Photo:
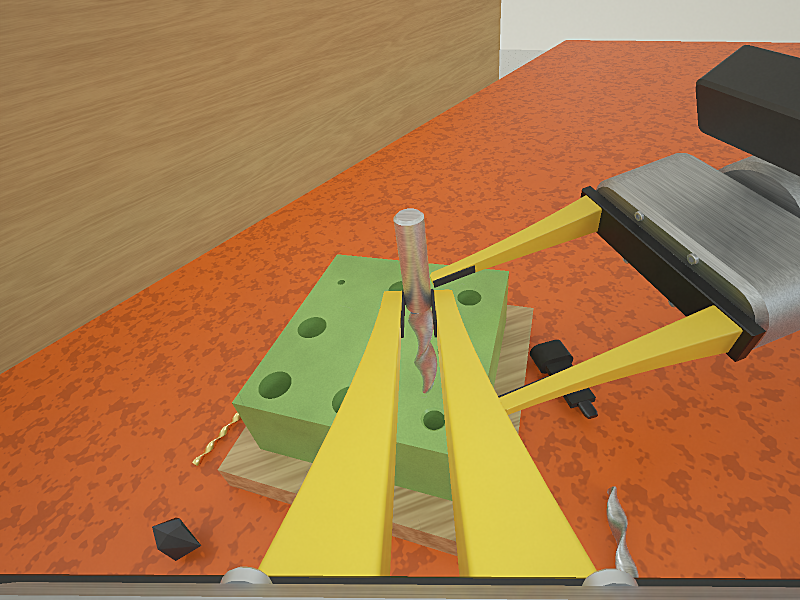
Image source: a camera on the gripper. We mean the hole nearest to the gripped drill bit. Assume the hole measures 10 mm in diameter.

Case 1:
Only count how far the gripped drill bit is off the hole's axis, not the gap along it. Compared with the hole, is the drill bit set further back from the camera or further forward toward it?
Further forward
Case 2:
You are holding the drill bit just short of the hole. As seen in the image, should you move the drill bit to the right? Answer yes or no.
Yes
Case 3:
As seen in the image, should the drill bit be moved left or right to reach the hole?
Right
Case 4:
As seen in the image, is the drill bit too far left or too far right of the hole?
Too far left
